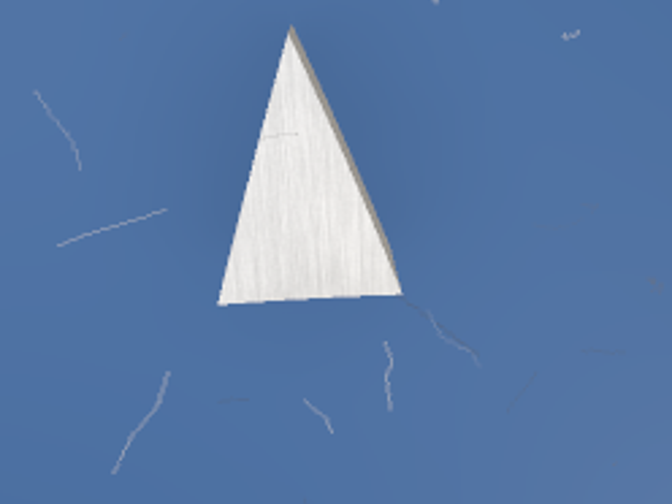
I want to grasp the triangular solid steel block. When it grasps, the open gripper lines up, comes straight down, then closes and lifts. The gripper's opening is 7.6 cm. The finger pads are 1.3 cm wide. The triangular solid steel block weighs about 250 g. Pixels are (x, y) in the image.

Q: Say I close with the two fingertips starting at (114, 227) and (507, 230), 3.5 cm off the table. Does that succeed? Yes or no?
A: No
